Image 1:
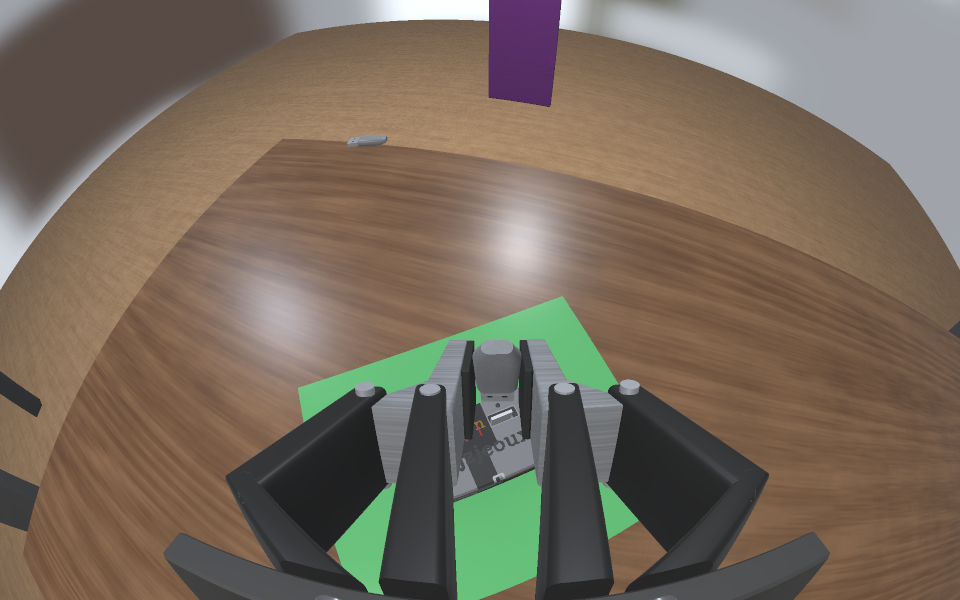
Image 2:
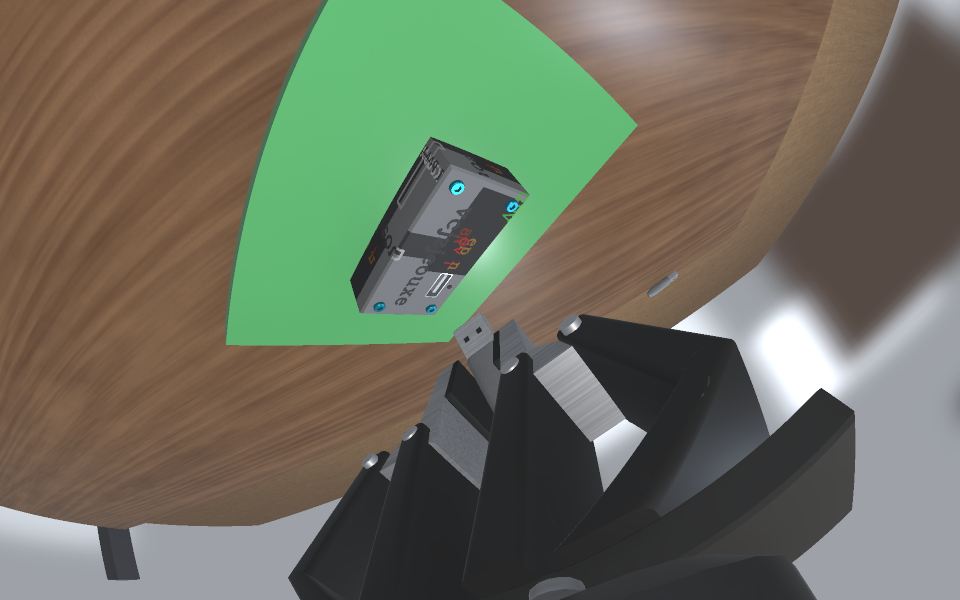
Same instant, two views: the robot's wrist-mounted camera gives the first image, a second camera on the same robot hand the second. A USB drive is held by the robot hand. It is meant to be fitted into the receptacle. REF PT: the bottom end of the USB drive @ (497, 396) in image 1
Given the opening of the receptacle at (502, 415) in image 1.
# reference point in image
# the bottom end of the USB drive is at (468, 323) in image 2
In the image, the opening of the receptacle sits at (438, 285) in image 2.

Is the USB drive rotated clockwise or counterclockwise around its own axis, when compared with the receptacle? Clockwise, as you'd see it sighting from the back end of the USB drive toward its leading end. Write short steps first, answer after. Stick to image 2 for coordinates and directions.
Across its leading end, its midline runs from (455, 333) to (481, 313)
Matched to the receptacle, that would run from (459, 334) to (477, 312)
So it's rolled about 24° clockwise
Final answer: Clockwise

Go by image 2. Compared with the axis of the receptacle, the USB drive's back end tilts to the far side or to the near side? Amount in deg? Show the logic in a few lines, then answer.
If it were straight, the USB drive would be seen about 63° from end-on
It's seen about 62° from end-on
Its back end leans 63 - 62 = 1° to the near side, so its leading end points to the far side
Final answer: 1 degree to the near side

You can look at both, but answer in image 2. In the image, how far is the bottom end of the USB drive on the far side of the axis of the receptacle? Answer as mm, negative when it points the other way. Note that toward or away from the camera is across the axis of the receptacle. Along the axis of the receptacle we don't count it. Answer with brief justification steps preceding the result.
Image 2: leading end at (468, 323), receptacle at (438, 285)
Image 1: leading end at (497, 396), receptacle at (502, 415)
Let g be the gap along the axis, d the offset away from image 2's camera, and s the offset to the right in image 2
s ≈ 3.5 mm
In image 2 it looks 16.4 mm out along the axis: 0.83 g + 0.56 d - 0.01 s = 16.4
In image 1 it looks 7.1 mm out along the axis: 0.3 g + 0.94 d + 0.14 s = 7.1
Solving: g = 19.2 mm, d = 0.9 mm
Final answer: 0.9
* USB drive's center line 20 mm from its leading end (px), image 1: (497, 375)
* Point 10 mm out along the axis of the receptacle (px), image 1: (504, 408)
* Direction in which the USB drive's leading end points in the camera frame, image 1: [0.04, 0.57, 0.82]
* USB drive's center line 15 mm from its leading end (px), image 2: (488, 358)
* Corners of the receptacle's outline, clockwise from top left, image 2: (441, 273), (452, 275), (435, 296), (425, 295)
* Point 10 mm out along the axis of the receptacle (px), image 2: (448, 306)
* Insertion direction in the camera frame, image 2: [-0.42, -0.76, 0.49]
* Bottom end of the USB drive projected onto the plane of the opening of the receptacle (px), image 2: (447, 282)
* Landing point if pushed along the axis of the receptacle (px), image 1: (495, 411)
